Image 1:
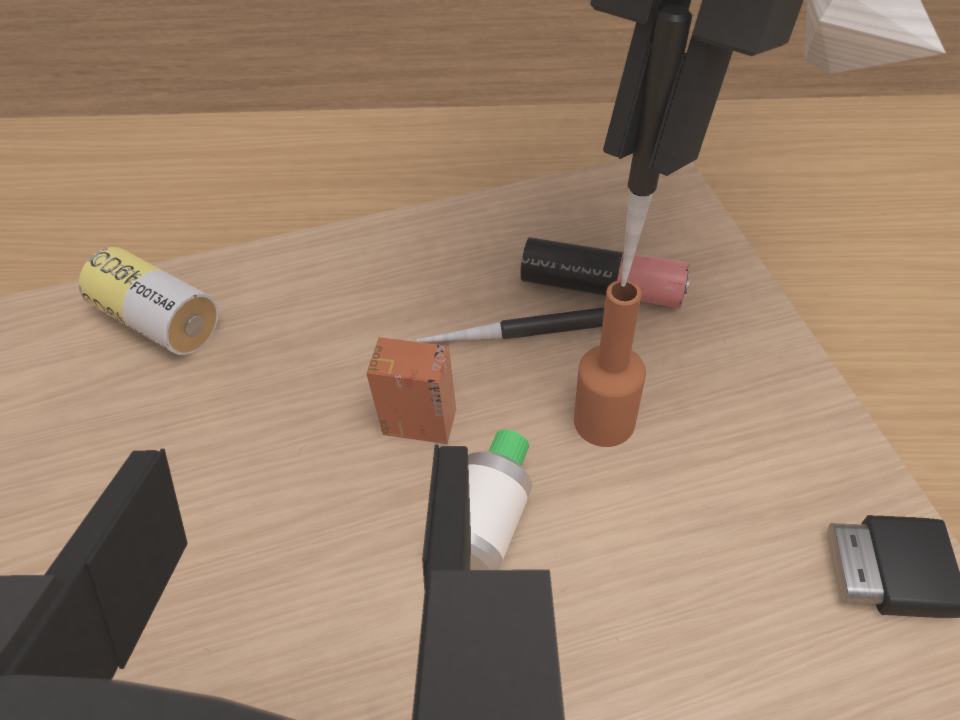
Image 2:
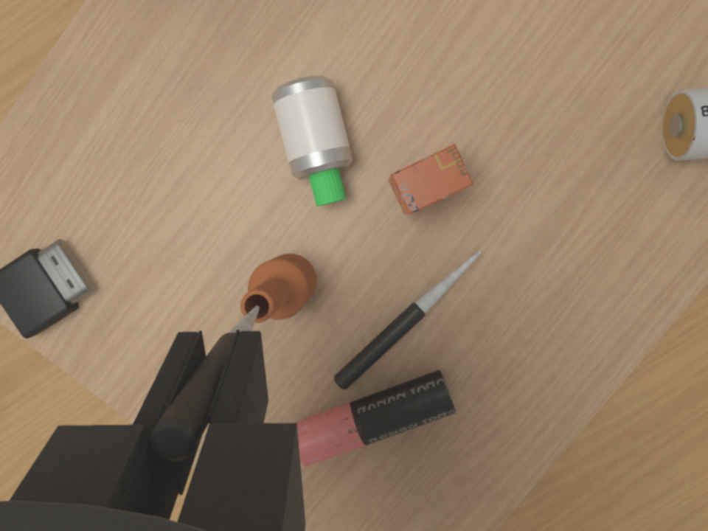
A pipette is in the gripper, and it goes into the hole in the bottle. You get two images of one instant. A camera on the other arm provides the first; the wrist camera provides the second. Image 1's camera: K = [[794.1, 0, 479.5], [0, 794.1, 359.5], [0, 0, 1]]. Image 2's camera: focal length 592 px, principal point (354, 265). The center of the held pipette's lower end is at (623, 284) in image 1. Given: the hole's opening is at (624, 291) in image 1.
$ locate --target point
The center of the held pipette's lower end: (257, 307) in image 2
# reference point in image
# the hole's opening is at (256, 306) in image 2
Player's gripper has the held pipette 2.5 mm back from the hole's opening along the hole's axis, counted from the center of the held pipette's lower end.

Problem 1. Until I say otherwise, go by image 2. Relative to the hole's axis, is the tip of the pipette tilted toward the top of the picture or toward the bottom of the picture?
Up
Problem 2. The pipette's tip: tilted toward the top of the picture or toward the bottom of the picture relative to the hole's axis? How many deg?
7 deg up
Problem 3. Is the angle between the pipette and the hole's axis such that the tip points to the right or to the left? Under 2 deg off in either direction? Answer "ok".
ok
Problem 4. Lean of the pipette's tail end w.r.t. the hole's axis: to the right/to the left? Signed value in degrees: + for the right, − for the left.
1
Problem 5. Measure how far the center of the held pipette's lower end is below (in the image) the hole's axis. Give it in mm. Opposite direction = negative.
0.0
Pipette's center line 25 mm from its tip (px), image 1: (636, 214)
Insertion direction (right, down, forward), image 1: [0.04, 0.60, 0.80]
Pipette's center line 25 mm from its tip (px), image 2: (239, 335)
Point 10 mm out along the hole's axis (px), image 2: (249, 312)
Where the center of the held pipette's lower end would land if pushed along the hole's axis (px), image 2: (258, 306)
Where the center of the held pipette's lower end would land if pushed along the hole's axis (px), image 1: (622, 290)
